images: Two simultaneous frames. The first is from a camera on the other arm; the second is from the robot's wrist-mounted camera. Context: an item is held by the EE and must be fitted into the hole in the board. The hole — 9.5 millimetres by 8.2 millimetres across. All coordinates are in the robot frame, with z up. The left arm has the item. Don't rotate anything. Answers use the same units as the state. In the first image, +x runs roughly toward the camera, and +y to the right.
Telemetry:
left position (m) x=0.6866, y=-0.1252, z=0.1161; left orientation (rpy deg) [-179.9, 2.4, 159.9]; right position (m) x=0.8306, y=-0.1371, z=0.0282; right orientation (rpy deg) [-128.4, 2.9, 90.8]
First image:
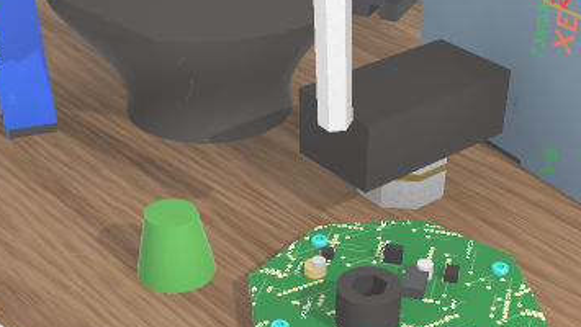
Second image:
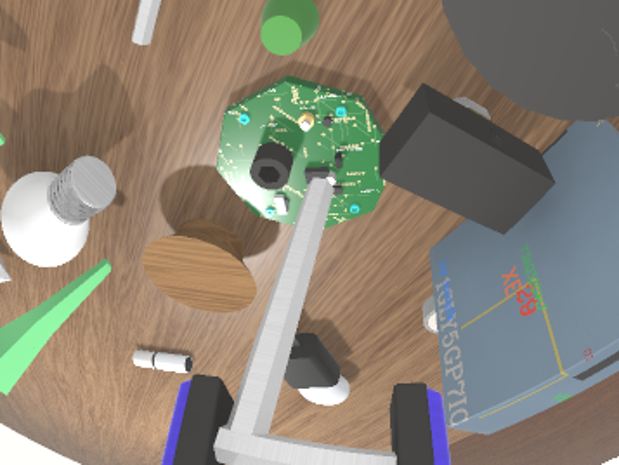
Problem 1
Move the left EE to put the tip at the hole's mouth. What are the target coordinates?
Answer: x=0.7159, y=-0.1165, z=0.0880

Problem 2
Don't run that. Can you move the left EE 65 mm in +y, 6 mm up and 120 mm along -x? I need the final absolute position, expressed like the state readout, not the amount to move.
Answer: x=0.5666, y=-0.0602, z=0.1221
